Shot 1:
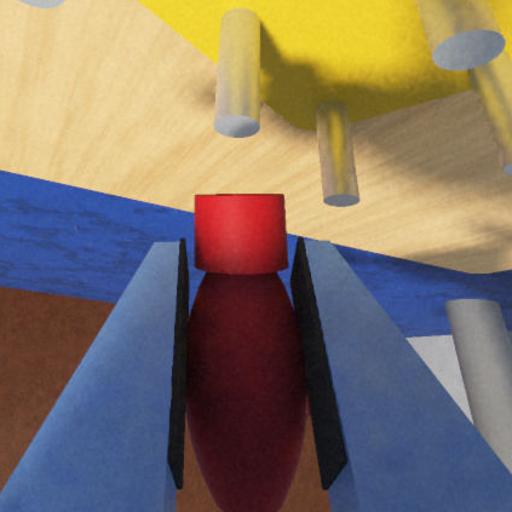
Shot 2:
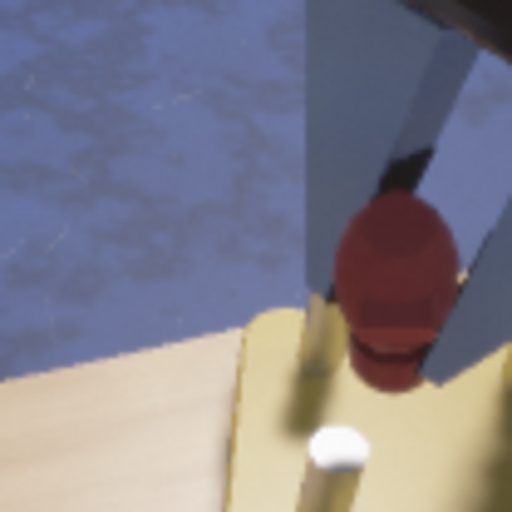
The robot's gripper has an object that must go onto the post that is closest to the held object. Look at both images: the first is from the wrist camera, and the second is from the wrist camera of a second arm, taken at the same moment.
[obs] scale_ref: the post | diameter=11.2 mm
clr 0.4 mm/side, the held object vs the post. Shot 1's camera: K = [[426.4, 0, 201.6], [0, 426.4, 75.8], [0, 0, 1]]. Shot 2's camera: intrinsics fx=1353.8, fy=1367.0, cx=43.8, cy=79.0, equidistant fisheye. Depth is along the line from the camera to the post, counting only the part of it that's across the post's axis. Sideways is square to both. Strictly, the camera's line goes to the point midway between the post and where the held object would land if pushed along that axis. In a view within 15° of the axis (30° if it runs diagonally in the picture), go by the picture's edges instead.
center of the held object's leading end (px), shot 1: [238, 193]
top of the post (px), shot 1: [236, 126]
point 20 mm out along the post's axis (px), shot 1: [233, 209]
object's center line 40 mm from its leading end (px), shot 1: [246, 441]
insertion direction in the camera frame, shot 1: [0.08, -0.81, 0.59]
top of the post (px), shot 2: [339, 449]
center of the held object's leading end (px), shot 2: [394, 351]
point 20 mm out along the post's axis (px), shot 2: [357, 379]
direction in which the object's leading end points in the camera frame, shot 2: [0.21, 0.59, 0.78]
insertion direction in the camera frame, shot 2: [-0.01, 0.81, 0.59]
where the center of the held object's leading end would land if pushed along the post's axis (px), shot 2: [374, 423]
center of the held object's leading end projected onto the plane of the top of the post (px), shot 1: [241, 104]

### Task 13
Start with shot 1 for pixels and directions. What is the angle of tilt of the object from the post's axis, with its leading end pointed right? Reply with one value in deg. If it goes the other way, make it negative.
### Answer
-4

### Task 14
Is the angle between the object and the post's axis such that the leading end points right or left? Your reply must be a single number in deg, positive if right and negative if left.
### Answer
-4

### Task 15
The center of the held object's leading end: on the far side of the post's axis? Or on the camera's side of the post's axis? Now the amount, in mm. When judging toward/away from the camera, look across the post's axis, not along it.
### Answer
camera's side, 10.2 mm

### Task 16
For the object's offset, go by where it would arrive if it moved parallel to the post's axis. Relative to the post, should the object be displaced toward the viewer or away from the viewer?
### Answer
Away from the viewer

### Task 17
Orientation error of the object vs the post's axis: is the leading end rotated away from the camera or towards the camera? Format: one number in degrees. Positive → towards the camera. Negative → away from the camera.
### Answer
21

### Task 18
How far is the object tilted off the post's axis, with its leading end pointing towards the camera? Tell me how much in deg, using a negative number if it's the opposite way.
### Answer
21

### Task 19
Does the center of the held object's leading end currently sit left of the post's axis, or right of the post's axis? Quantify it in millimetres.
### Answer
right, 0.9 mm

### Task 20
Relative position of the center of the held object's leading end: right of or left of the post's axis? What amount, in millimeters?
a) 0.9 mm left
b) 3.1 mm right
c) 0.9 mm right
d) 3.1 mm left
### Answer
c

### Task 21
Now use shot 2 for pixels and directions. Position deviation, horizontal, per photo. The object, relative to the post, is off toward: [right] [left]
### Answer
Right

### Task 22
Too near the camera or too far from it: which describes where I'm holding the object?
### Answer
Too far from it.

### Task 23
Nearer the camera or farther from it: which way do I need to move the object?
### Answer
Nearer the camera.
